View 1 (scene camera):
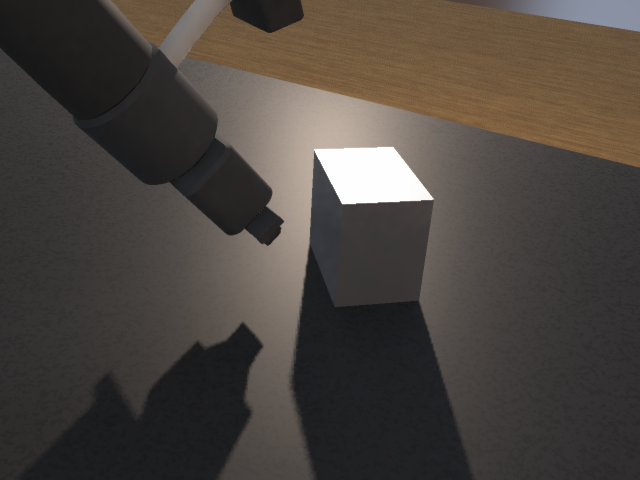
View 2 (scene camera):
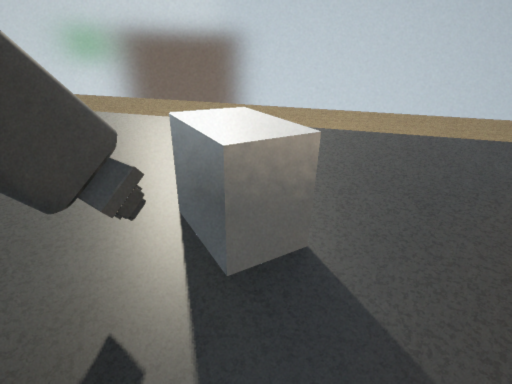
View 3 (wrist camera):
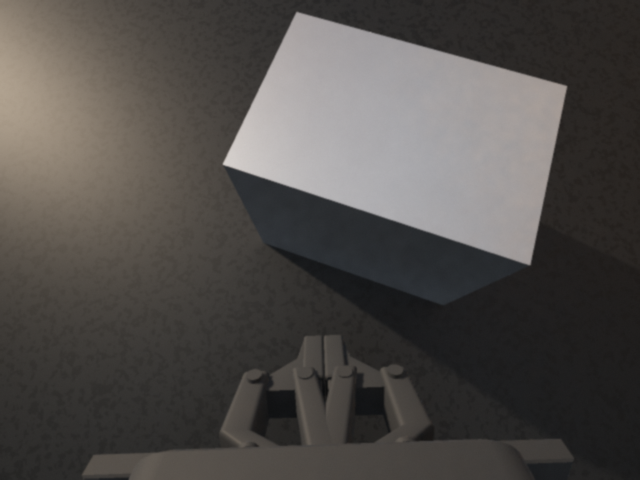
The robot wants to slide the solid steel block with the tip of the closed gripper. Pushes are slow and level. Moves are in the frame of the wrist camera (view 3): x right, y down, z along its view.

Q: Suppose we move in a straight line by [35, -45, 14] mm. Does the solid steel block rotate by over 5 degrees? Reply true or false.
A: true
